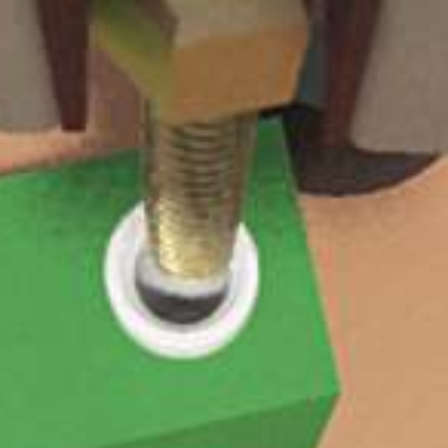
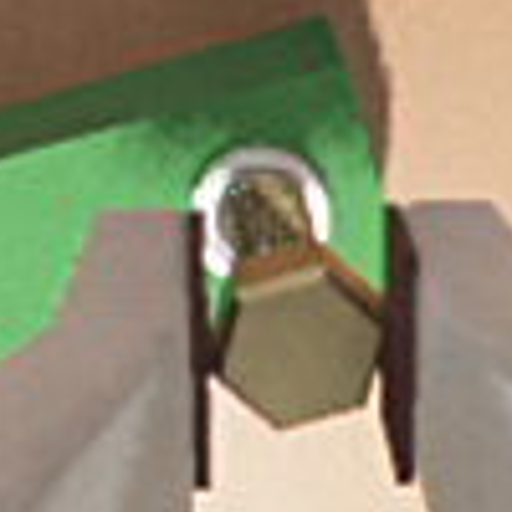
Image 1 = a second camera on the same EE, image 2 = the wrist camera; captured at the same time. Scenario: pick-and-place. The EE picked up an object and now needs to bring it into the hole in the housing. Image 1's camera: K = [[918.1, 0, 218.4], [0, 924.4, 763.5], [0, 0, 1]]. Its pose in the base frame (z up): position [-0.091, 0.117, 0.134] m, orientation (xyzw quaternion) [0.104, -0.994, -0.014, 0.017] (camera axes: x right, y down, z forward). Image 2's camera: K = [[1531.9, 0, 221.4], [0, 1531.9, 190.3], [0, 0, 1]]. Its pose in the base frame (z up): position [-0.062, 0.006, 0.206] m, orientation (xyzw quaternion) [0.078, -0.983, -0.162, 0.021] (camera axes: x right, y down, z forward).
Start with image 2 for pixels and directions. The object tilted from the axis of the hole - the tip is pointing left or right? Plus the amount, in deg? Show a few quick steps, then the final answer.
Tip at (267, 211)
30 mm back along its center line: (291, 310)
If it were straight, that would be at (280, 311)
The difference has a component of 10.7 px right
At about 9.89 px/mm, that's 10.7 / 9.89 = 1.1 mm
Its rear end leans asin(1.1 / 30) = 2° that way, so its tip points left
Answer: left, 2 degrees
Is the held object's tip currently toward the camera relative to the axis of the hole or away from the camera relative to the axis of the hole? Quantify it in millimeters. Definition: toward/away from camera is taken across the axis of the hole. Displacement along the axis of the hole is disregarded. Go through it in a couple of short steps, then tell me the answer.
Image 2: tip at (267, 211), hole at (259, 220)
Image 1: tip at (190, 240), hole at (182, 267)
Let g be the gap along the axis, d the offset away from image 2's camera, and s the offset to the right in image 2
s ≈ 1.1 mm
In image 2 it looks -0.9 mm out along the axis: 0.34 g + 0.94 d - 0.01 s = -0.9
In image 1 it looks 2.6 mm out along the axis: 0.44 g - 0.89 d + 0.05 s = 2.6
Solving: g = 2.2 mm, d = -1.8 mm
Answer: toward, 1.8 mm
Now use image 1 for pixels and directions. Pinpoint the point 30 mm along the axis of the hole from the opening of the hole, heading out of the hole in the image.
(178, 70)
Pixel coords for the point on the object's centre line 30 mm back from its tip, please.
(205, 26)
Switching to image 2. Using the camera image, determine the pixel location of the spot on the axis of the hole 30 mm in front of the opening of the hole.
(270, 320)
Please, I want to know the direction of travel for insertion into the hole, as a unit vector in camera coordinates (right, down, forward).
[-0.02, -0.32, 0.95]
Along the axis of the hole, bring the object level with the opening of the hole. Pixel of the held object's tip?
(266, 206)
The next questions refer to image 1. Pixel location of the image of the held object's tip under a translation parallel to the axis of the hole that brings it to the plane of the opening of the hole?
(190, 251)
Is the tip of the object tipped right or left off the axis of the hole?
left
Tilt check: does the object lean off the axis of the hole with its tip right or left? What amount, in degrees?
left, 2 degrees
